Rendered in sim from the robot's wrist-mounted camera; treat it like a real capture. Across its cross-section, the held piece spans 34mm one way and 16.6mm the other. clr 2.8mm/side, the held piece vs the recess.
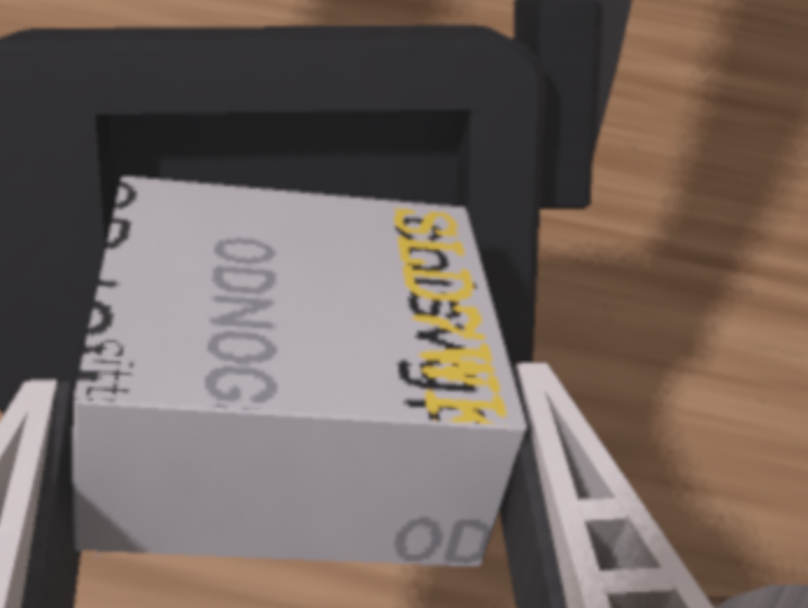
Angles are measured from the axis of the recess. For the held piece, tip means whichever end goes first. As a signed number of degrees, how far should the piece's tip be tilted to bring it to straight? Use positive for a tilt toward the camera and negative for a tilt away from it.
-18°
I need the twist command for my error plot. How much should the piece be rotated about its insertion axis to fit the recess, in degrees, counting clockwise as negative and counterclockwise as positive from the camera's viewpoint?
8°
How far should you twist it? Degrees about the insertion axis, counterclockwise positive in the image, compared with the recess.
+8
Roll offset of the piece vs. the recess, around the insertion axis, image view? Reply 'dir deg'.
cw 8
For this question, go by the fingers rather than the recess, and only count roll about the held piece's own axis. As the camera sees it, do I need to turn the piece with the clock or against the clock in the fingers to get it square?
against
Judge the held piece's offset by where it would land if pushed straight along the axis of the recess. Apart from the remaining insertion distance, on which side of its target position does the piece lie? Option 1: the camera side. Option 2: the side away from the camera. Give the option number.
2
